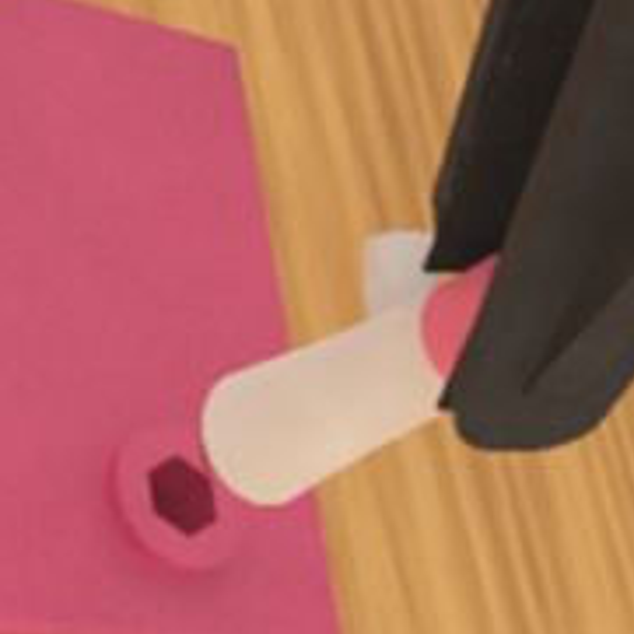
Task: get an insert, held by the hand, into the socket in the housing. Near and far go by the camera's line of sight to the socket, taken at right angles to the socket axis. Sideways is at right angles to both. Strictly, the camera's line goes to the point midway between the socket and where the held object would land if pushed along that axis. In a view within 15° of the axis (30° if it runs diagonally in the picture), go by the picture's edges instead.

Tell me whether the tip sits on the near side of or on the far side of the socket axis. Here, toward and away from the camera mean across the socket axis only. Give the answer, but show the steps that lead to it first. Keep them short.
Tip at [221, 455], socket at [182, 495]
Gap along the axis ≈ 10.5 mm
Pushed straight in, it lands at [147, 506]
Its miss has a component of 35.7 px to the near side
Scale that way ≈ 8.64 px/mm
Offset = 35.7 / 8.64 = 4.1 mm
=> Near side

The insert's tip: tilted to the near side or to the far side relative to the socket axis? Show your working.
Tip at [221, 455]
20 mm back along its center line: [388, 375]
If it were straight, that would be at [390, 341]
The difference has a component of 18.9 px to the near side
At about 9.2 px/mm, that's 18.9 / 9.2 = 2.1 mm
Its rear end leans asin(2.1 / 20) = 6° that way, so its tip points to the far side
=> Far side

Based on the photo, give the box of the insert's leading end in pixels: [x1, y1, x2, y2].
[201, 430, 241, 481]

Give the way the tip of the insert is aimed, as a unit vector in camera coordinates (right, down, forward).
[-0.47, 0.18, 0.86]

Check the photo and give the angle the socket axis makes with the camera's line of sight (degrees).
44°

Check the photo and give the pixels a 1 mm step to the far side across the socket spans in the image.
8.5

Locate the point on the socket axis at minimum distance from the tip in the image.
[258, 444]
